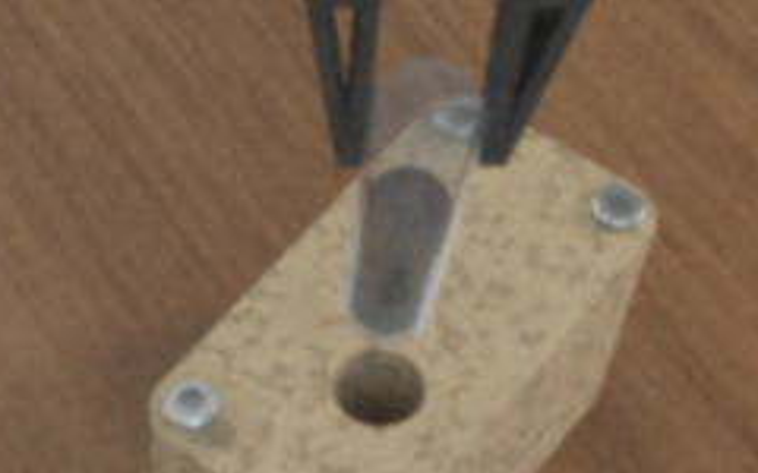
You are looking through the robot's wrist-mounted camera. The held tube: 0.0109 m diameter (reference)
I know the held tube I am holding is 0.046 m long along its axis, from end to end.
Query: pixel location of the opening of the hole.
(379, 387)
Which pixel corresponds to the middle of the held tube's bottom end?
(386, 303)
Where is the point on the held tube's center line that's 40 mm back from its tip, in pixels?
(421, 143)
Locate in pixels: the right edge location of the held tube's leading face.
(427, 309)
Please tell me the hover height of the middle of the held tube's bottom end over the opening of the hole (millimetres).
12.8 mm
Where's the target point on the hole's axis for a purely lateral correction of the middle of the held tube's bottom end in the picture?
(388, 323)
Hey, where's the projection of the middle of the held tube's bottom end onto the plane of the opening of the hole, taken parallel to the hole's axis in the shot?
(377, 368)
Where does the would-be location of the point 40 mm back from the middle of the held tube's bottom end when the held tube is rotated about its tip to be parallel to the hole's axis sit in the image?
(421, 40)
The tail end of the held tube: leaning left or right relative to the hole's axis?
Right
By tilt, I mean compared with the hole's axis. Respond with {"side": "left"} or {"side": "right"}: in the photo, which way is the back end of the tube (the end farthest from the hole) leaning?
{"side": "right"}
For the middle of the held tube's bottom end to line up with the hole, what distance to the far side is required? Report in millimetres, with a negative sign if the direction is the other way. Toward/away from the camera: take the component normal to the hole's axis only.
-2.9
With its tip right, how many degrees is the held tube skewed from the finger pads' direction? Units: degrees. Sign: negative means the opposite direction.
1
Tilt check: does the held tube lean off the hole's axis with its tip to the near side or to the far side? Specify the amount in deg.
Far side, 16°
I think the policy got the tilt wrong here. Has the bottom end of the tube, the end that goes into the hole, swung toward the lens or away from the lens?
away
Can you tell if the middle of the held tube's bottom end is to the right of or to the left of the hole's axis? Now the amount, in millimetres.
Left, 0.5 mm
